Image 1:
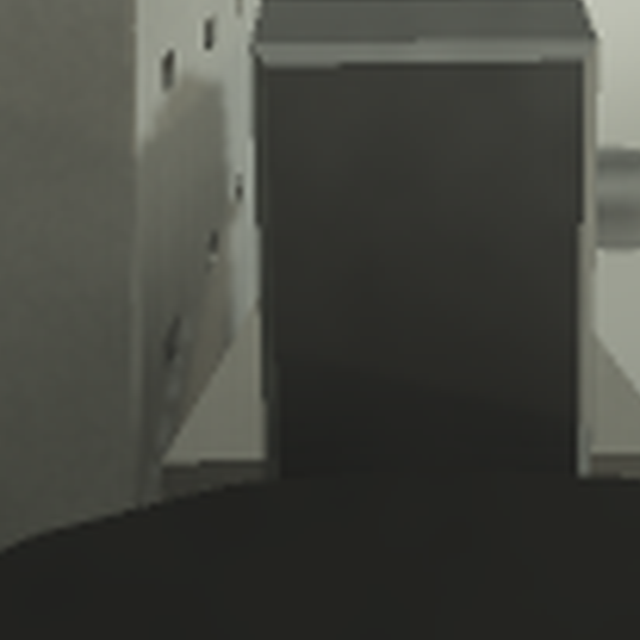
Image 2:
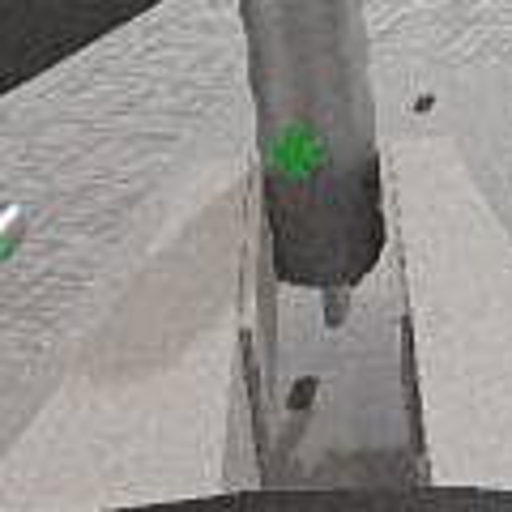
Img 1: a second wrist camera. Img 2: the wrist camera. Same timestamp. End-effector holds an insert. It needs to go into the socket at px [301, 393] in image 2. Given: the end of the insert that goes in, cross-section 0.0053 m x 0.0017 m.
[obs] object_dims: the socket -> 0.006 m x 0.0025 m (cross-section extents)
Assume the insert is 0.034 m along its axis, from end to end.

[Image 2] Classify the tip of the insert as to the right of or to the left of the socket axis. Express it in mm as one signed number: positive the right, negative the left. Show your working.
Tip at (338, 314), socket at (301, 393)
Gap along the axis ≈ 5.1 mm
Pushed straight in, it lands at (344, 361)
Its miss has a component of 46.1 px to the right
Scale that way ≈ 10.95 px/mm
Offset = 46.1 / 10.95 = 4.2 mm
So: 4.2
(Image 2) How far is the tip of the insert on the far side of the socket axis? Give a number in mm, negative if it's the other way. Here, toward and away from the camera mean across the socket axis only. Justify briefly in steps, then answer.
Image 2: tip at (338, 314), socket at (301, 393)
Image 1: tip at (298, 202), socket at (240, 188)
Let g be the gap along the axis, d the offset away from image 2's camera, and s the offset to the right in image 2
s ≈ 4.2 mm
In image 2 it looks 6.8 mm out along the axis: 0.85 g + 0.52 d - 0.01 s = 6.8
In image 1 it looks 5.7 mm out along the axis: 1.0 g + 0.09 d + 0.05 s = 5.7
Solving: g = 5.0 mm, d = 4.9 mm
So: 4.9
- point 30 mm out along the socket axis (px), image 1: (557, 183)
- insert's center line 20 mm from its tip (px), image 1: (501, 199)
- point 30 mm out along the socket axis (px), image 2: (263, 88)
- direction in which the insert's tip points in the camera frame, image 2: [0.10, 0.97, 0.22]
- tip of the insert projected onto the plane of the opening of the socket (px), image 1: (246, 203)
